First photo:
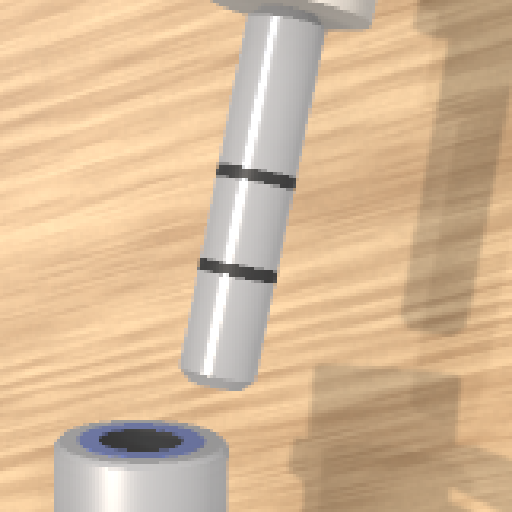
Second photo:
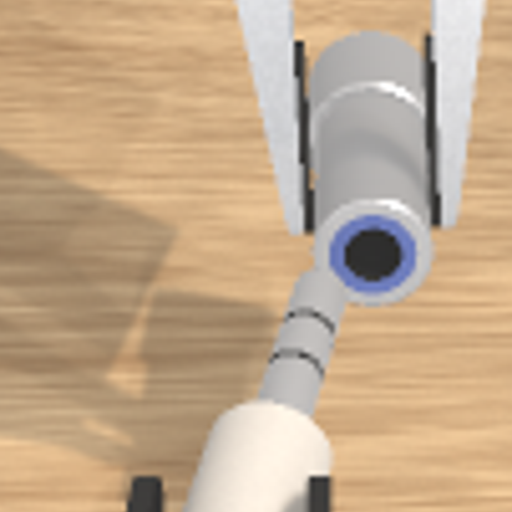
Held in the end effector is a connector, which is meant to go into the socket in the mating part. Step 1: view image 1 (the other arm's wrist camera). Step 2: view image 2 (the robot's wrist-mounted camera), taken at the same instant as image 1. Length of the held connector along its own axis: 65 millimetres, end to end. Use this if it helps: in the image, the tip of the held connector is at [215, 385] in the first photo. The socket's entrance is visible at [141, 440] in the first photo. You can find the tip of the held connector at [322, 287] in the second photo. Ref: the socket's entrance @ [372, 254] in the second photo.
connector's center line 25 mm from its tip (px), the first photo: [276, 75]
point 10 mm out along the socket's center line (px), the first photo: [142, 319]
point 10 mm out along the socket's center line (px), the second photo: [373, 296]
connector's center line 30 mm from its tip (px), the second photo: [270, 451]
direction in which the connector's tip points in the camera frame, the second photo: [0.17, -0.57, 0.80]
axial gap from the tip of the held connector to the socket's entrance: 4.3 mm
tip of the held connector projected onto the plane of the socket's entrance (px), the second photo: [322, 269]
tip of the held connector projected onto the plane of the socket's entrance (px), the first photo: [213, 435]

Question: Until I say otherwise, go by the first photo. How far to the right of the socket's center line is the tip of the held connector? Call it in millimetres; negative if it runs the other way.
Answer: 5.9

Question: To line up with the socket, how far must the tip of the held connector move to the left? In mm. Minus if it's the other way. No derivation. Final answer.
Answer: 5.9

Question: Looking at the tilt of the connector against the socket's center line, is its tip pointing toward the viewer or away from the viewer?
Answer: toward

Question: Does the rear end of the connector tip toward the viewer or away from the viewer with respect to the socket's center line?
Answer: away

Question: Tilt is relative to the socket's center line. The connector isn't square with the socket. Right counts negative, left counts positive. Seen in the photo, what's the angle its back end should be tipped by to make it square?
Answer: 10°

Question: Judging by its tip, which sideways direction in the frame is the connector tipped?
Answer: Left

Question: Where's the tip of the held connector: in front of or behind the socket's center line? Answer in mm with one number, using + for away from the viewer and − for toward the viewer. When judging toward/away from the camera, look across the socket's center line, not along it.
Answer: 1.9
